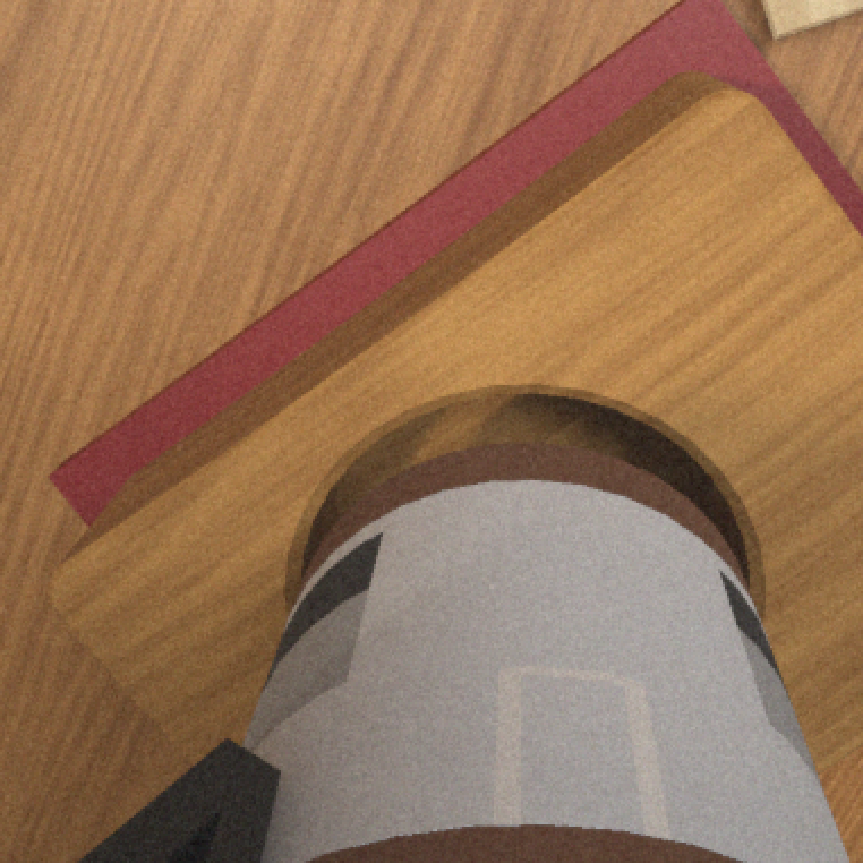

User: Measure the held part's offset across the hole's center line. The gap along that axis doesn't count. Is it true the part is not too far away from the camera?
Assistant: No
